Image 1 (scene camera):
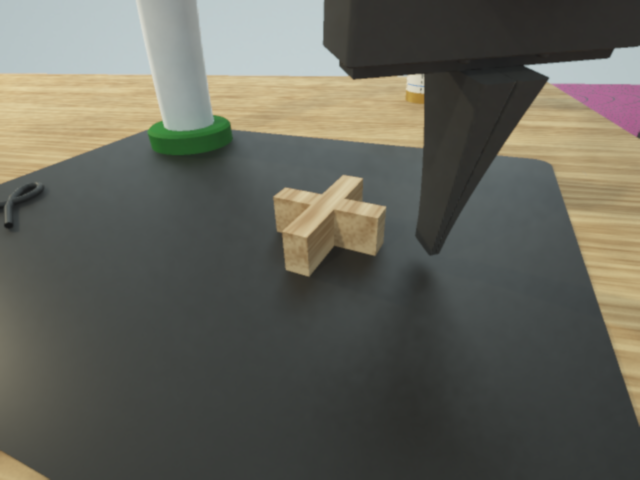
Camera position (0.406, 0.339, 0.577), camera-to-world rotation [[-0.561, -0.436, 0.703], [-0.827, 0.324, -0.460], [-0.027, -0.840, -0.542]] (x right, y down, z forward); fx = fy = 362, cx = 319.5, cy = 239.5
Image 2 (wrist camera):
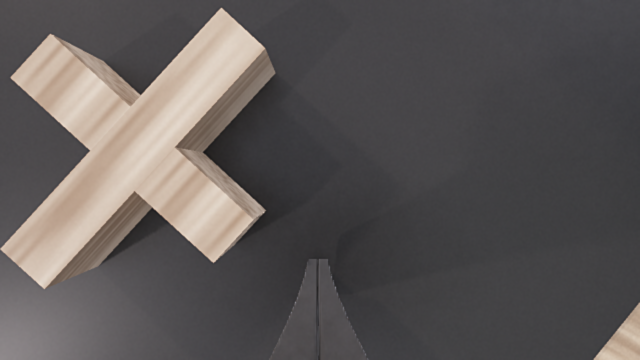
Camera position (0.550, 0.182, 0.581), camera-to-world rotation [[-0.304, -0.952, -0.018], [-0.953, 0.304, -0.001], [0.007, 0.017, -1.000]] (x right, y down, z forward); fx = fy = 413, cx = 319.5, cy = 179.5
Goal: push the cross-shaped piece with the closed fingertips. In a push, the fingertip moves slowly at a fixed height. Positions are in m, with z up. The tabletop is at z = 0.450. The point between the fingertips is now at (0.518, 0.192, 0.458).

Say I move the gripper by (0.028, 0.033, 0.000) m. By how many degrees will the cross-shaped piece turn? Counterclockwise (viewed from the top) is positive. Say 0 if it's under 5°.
-15

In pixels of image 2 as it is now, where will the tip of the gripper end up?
(184, 230)

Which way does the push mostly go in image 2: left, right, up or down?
left

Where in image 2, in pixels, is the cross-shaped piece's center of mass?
(152, 151)
